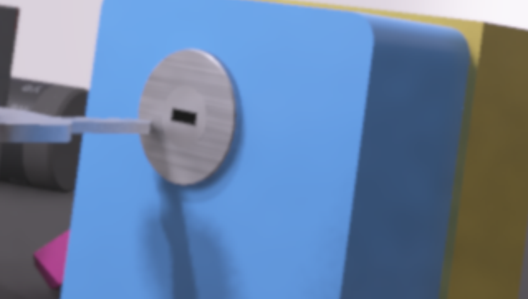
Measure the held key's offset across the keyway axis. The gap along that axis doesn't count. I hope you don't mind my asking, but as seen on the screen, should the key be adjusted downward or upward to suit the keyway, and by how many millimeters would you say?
Upward, 2.2 mm

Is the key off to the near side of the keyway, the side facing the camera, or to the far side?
far
